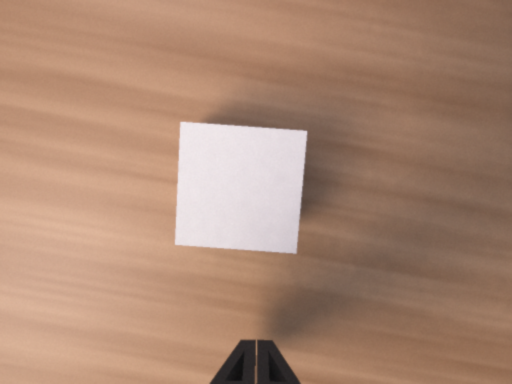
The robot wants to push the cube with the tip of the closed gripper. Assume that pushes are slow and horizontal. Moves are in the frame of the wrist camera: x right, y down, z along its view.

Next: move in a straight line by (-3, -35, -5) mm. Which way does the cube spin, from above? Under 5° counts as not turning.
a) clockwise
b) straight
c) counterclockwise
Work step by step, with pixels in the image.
The push goes from (256, 358) to (244, 219).
In the image, it goes mostly up.
The center of mass is at (242, 181).
The push's line passes through the center of mass.
Pushing up, through the center of mass, slides it with almost no turn.
Answer: b

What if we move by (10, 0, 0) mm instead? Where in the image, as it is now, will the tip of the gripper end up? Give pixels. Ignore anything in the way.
(296, 358)

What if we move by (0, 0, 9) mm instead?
(256, 345)
